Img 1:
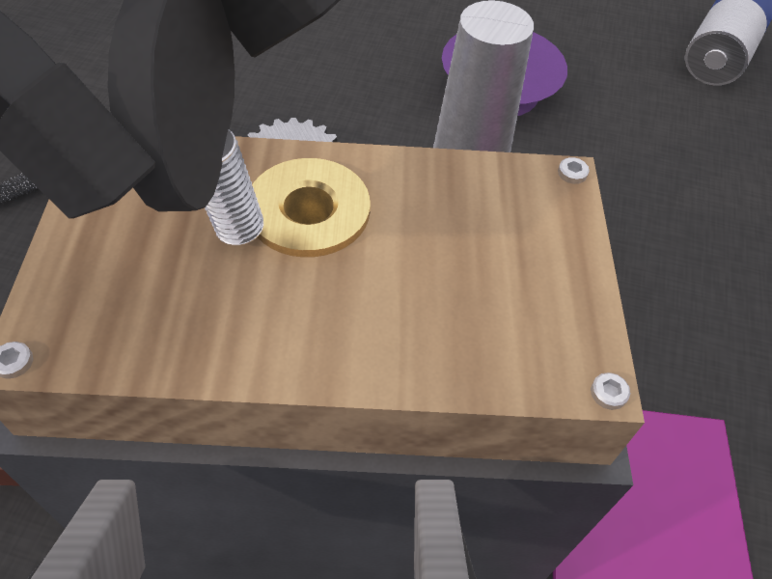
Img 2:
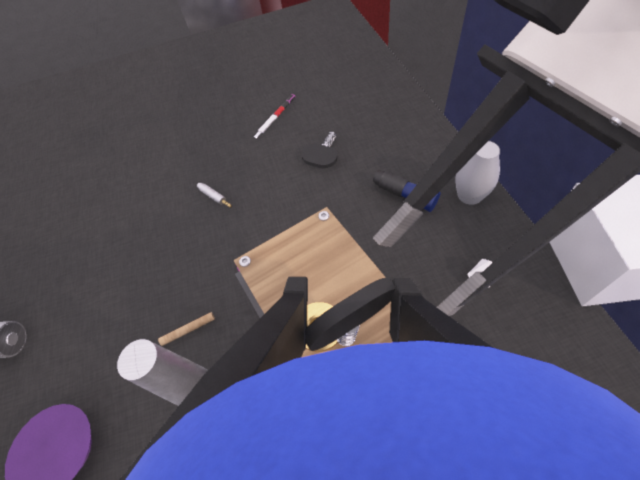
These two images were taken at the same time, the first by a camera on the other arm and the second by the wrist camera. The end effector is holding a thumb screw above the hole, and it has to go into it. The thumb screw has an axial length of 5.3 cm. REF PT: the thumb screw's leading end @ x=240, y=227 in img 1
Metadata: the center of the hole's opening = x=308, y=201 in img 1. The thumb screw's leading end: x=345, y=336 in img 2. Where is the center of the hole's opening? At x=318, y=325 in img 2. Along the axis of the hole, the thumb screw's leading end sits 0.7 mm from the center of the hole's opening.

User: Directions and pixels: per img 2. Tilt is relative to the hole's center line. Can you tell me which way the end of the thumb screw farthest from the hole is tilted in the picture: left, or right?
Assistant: Right
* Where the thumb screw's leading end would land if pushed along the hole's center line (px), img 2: x=345, y=336
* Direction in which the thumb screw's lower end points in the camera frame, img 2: [0.00, 0.47, 0.88]
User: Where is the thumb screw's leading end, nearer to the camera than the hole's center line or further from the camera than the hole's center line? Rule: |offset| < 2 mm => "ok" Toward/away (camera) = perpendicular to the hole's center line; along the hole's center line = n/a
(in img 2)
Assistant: Nearer
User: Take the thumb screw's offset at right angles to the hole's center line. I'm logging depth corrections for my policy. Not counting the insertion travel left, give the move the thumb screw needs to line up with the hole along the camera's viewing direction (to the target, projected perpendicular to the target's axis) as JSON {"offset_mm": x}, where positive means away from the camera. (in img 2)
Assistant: {"offset_mm": 9}
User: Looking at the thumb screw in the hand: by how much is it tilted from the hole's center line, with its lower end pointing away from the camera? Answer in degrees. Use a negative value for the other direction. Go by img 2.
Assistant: 5
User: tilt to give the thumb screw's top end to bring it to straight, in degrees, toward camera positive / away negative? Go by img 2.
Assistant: -5°
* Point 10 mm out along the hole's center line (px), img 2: x=316, y=318
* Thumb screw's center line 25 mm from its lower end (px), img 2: x=349, y=322
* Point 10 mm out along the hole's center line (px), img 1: x=306, y=167
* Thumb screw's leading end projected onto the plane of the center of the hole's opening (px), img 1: x=240, y=229
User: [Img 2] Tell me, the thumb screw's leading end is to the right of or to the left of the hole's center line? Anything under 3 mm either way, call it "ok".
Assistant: Right
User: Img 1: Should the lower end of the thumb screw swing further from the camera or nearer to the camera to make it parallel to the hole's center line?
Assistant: Nearer
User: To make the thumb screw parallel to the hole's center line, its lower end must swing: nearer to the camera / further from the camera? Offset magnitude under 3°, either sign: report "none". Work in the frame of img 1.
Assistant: none
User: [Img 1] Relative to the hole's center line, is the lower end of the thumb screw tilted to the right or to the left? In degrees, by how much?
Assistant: 7° right
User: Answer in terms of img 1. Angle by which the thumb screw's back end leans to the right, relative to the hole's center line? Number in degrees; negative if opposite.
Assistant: -7
